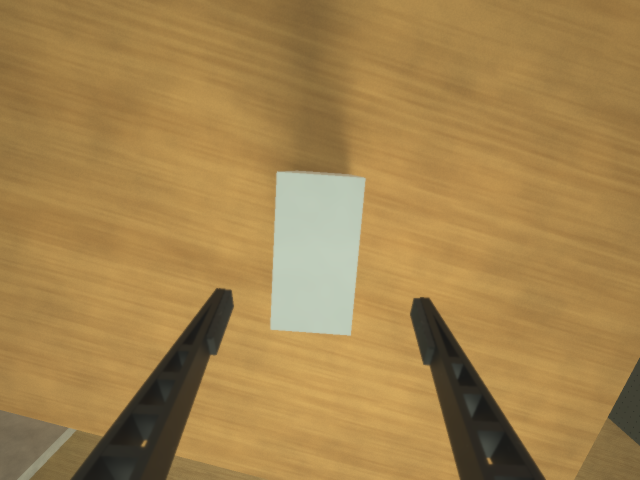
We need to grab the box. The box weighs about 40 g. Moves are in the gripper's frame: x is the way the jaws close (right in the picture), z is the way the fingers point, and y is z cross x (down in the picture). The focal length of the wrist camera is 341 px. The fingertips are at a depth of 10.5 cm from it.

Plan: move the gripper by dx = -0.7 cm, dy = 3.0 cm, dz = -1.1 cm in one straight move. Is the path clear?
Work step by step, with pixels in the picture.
Path of the gripper's tip: [322, 301] to [297, 392]
Height above the table: 10.8 cm to 10.8 cm
Nothing is in the way.
Answer: Yes
